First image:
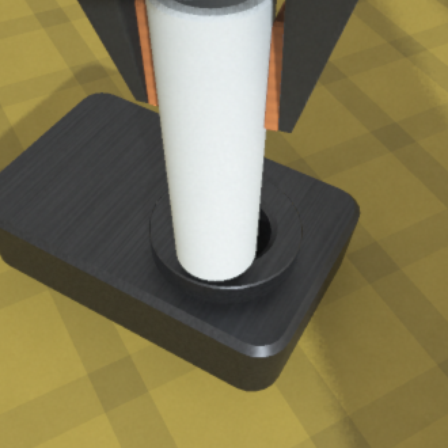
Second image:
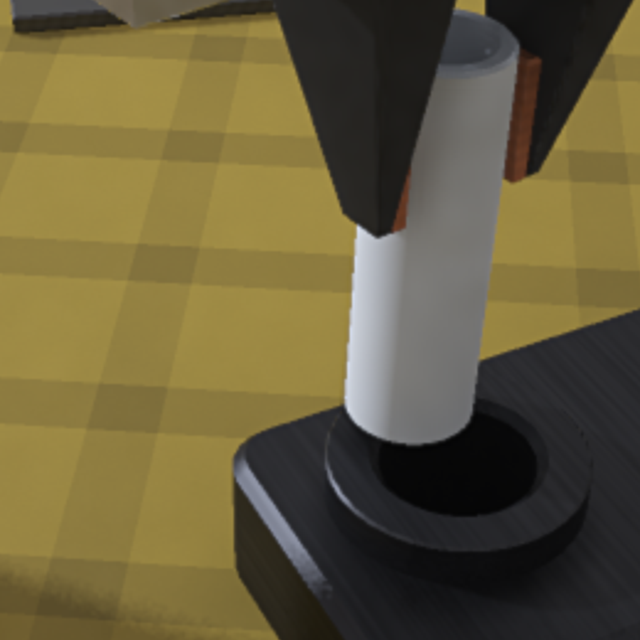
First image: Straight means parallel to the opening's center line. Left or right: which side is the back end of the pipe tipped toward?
Left

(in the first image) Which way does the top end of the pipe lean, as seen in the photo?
Left

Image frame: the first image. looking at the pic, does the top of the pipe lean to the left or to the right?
left

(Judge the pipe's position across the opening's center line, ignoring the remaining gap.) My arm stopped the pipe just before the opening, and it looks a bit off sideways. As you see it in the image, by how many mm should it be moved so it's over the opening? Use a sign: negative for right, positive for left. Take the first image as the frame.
-2.1 mm

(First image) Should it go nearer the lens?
No
